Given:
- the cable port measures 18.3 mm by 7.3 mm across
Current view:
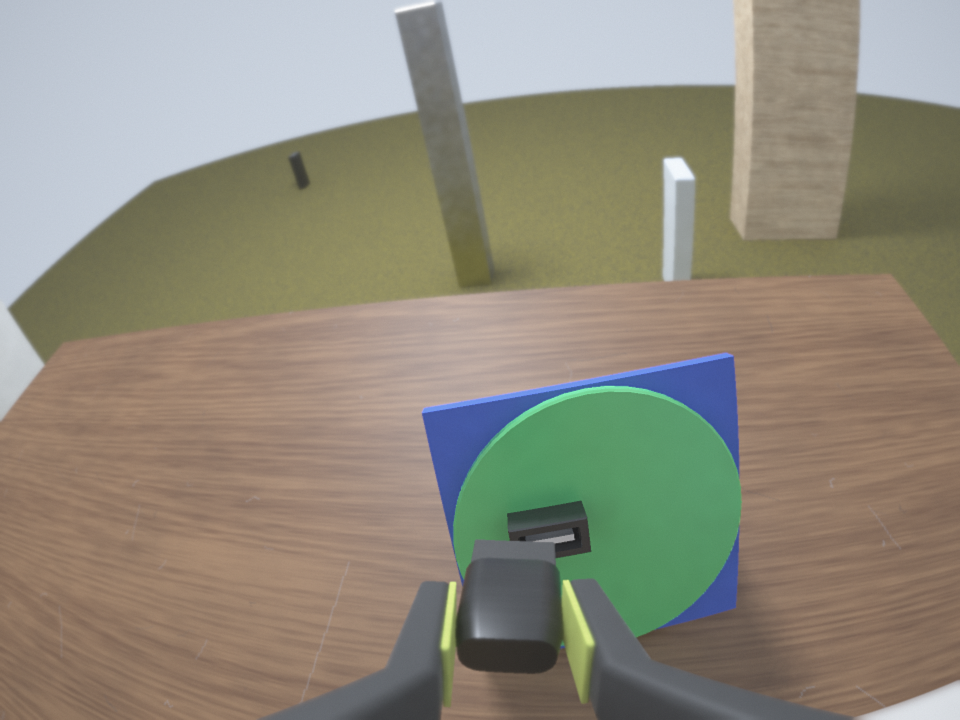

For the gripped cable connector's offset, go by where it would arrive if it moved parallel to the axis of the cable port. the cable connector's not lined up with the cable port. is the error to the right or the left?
to the left
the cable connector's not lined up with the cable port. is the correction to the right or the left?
to the right
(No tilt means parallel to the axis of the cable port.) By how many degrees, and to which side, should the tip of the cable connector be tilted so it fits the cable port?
4° to the left
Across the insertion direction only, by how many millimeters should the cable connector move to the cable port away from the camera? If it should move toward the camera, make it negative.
+17.6 mm
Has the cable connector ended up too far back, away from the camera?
No
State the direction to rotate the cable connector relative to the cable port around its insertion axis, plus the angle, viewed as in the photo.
counterclockwise, 11°
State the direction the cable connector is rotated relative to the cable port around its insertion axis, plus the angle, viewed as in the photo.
clockwise, 11°
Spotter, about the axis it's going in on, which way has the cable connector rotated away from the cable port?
Clockwise
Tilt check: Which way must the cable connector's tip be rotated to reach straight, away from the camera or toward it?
The tip must be rotated 3° away from the camera.
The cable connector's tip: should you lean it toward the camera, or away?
away
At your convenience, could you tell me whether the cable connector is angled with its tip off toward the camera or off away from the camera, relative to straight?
Toward
